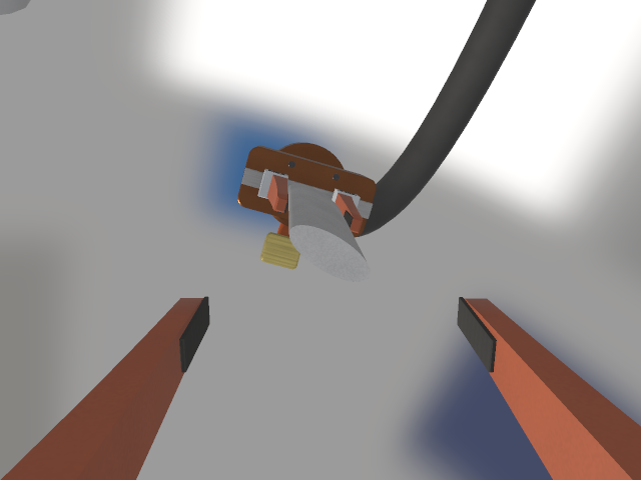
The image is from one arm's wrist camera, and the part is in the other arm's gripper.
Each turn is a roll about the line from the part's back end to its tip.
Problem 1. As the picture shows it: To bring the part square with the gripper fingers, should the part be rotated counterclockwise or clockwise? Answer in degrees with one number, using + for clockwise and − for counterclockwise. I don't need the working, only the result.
-17
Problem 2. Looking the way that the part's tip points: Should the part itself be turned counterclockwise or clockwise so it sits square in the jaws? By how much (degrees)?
17° clockwise
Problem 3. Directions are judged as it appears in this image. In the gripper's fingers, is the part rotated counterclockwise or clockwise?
clockwise
